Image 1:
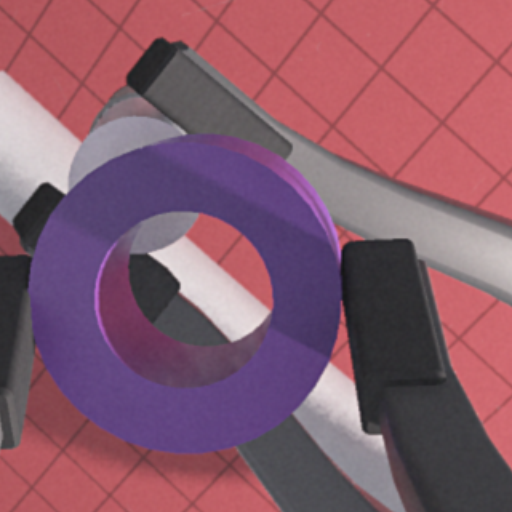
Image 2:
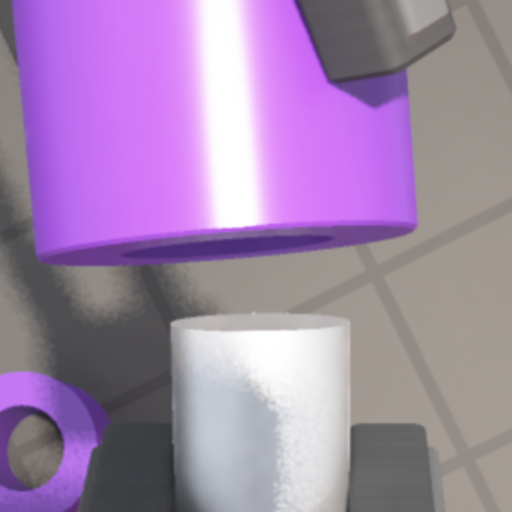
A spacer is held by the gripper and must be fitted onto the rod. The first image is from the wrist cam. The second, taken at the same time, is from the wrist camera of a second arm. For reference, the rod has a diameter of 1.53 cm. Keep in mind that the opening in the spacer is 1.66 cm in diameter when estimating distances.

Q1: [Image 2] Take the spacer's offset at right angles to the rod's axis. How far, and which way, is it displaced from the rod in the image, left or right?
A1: 2.5 mm left
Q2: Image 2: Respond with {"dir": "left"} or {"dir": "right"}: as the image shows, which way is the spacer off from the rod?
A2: {"dir": "left"}
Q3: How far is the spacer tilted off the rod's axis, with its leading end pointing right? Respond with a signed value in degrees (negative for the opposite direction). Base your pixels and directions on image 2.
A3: 4
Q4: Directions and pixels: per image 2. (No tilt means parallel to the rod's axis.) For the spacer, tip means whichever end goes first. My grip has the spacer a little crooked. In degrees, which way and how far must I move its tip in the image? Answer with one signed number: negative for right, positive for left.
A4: 4°
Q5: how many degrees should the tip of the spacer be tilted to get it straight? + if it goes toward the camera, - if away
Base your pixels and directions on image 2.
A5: -7°
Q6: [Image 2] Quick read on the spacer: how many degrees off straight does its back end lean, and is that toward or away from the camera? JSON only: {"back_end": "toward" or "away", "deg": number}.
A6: {"back_end": "away", "deg": 7}
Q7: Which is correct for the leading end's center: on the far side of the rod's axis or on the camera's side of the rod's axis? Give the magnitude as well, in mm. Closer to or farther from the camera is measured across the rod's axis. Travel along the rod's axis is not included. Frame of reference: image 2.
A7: 10.9 mm to the camera's side
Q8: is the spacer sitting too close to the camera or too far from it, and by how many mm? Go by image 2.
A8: too close to the camera, 10.9 mm
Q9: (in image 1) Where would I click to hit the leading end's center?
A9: [204, 270]
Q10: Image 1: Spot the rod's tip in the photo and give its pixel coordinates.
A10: [136, 185]
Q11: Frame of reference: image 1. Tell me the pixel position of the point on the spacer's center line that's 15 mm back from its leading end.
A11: [189, 292]
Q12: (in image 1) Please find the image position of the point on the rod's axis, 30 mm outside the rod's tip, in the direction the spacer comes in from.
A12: [134, 217]
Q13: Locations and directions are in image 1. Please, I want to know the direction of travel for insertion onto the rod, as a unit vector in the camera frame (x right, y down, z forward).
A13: [-0.04, -0.18, 0.98]
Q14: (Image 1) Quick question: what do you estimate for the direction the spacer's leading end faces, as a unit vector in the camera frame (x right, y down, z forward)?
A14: [0.10, -0.16, 0.98]
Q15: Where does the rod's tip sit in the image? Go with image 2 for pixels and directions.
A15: [260, 322]
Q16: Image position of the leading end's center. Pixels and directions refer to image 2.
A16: [227, 247]
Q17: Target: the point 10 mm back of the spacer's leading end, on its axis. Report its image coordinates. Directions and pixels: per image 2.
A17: [216, 115]
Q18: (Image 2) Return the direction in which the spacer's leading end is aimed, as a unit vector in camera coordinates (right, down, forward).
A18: [0.08, 0.99, 0.10]
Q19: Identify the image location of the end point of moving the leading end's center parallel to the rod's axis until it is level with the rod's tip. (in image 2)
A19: [229, 337]
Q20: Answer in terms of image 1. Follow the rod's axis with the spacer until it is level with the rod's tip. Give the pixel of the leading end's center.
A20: [202, 260]
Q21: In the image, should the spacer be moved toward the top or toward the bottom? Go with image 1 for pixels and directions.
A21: Top
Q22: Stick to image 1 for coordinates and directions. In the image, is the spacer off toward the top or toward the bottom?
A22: Bottom
